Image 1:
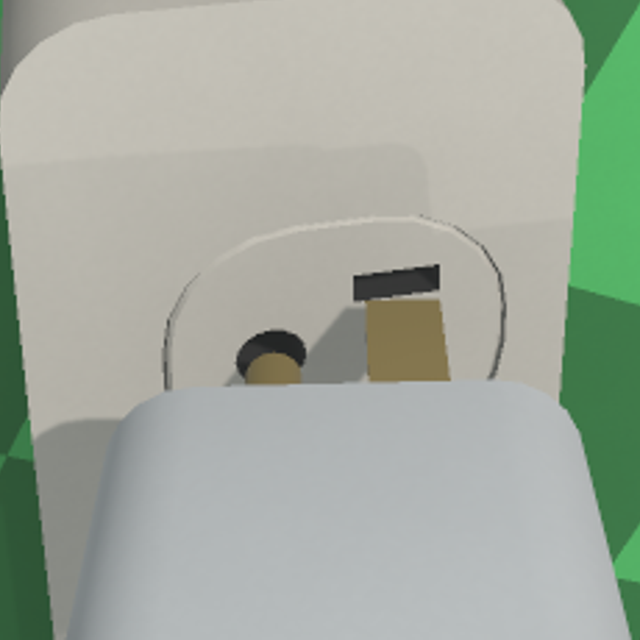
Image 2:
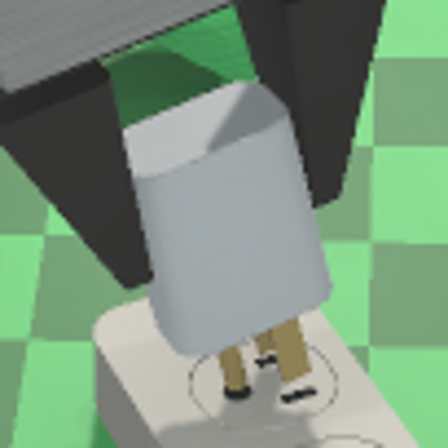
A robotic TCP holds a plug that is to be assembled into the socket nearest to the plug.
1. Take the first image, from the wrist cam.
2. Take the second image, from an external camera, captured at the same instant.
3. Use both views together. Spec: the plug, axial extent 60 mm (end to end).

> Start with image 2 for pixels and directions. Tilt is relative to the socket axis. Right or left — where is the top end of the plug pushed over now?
It is pushed over to the left.
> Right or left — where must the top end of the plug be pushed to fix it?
It must be pushed to the right.
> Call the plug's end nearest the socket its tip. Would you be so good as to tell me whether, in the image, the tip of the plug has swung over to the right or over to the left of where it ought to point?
It has swung 13° over to the right.
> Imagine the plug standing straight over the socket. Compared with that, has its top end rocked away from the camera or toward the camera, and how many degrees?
Away from the camera, 4 degrees.
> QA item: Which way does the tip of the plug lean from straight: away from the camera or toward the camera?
The tip leans 4° toward the camera.
